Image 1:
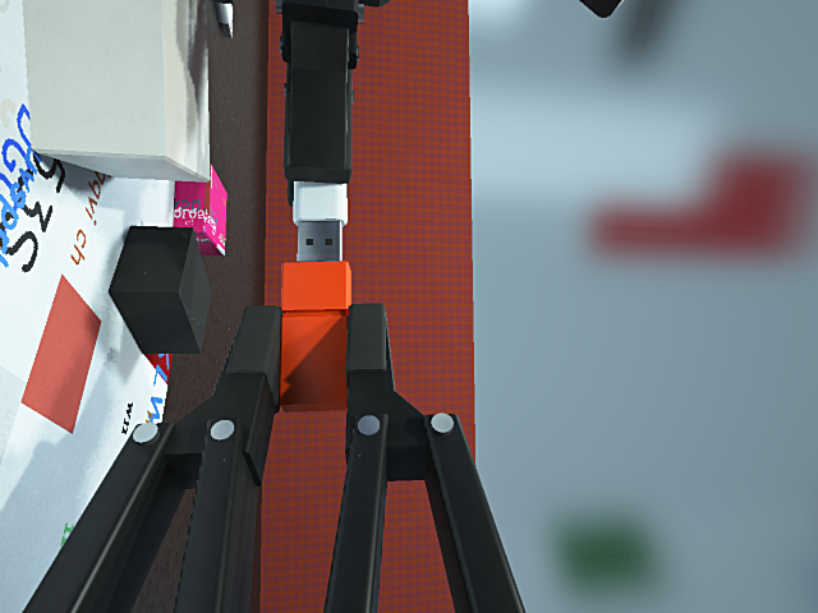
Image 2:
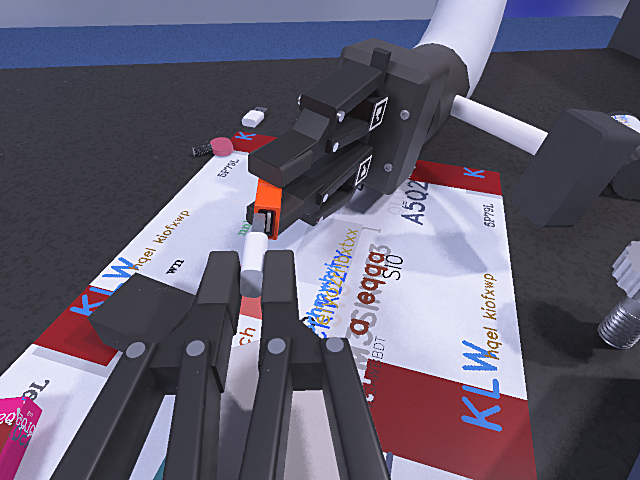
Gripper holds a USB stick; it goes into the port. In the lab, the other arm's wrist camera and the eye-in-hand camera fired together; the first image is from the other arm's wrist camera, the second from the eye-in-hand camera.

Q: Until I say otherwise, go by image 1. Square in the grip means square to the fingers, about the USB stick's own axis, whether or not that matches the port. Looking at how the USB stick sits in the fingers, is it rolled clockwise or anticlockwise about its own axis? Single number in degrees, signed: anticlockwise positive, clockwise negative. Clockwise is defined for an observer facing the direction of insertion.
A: -8
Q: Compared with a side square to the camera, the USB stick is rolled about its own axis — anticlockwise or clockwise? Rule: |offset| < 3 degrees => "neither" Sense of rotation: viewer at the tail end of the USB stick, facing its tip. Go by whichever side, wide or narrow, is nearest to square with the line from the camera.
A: Clockwise
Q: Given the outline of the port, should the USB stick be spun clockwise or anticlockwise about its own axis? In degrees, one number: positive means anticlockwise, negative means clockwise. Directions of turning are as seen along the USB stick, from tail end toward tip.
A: 0
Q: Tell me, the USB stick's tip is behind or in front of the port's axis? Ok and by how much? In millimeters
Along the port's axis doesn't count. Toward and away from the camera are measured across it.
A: 3 mm behind
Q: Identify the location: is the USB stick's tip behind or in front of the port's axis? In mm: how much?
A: 3 mm behind
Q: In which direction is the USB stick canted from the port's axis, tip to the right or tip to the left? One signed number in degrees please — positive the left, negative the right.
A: 0
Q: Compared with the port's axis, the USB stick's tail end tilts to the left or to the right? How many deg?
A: 0 degrees
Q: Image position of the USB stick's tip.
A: [320, 263]
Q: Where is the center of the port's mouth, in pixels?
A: [317, 266]
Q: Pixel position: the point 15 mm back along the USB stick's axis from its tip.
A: [320, 213]
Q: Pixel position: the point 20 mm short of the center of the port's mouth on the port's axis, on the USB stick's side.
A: [318, 198]
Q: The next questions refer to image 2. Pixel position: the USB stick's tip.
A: [259, 224]
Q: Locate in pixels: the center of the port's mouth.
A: [266, 223]
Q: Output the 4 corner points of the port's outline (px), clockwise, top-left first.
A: [260, 210], [273, 211], [271, 235], [258, 234]
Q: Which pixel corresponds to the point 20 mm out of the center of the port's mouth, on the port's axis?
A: [262, 259]
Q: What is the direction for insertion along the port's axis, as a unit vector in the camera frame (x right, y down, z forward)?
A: [-0.04, -0.67, 0.74]
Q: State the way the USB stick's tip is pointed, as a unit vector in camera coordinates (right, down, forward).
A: [-0.04, -0.67, 0.74]
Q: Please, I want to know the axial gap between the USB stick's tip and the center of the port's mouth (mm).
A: 2
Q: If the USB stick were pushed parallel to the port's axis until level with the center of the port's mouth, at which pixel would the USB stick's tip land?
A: [259, 222]
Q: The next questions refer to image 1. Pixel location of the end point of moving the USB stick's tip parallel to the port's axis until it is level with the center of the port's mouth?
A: [320, 269]
